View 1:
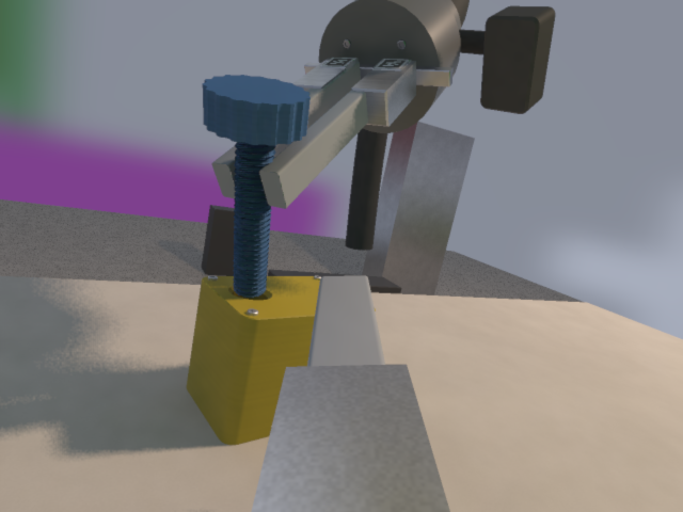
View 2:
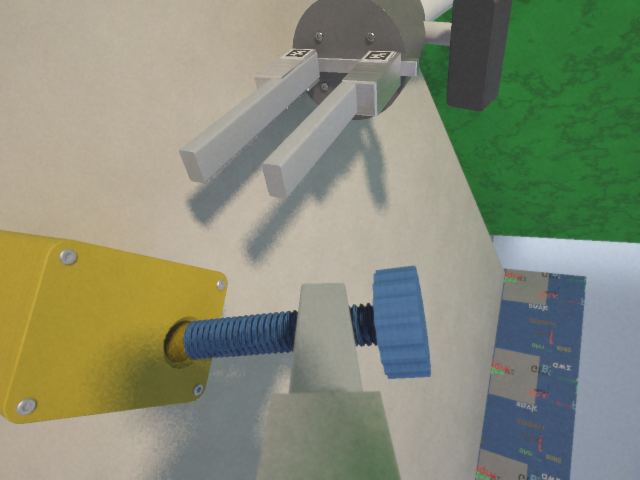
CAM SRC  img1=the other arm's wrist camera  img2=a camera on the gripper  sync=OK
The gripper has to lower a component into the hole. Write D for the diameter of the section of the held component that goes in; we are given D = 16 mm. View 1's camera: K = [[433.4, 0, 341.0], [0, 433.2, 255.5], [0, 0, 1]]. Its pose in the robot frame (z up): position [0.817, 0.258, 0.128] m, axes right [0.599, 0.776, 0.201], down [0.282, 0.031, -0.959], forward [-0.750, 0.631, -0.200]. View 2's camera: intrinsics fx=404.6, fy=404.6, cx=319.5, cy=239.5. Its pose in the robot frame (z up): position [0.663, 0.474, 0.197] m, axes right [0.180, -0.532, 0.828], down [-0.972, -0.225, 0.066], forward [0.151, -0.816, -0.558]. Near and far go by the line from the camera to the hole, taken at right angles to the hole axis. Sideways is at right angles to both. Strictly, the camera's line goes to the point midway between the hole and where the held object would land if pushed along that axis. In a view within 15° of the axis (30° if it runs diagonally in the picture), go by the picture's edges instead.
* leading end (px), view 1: (249, 288)
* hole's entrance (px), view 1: (250, 292)
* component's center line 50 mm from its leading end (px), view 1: (253, 194)
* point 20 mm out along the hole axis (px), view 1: (257, 252)
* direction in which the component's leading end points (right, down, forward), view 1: [-0.15, 0.82, 0.55]
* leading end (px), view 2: (194, 339)
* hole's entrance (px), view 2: (185, 342)
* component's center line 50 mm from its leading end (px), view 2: (308, 329)
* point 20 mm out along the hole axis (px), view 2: (218, 353)
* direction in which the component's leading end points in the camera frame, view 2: [-0.95, 0.14, 0.27]
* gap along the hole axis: 2.8 mm
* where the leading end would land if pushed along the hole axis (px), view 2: (189, 338)
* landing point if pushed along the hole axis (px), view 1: (248, 293)
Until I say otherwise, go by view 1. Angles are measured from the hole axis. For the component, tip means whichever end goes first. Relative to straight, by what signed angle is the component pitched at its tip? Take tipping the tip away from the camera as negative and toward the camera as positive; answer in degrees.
-21°
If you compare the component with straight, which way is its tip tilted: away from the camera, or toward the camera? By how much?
Away from the camera, 21 degrees
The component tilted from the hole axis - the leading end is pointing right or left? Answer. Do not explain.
right
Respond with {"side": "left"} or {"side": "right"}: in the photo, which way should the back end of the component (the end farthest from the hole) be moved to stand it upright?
{"side": "right"}
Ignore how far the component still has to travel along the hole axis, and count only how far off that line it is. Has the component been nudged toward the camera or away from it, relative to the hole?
Toward it
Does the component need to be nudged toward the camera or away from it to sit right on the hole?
Away from it
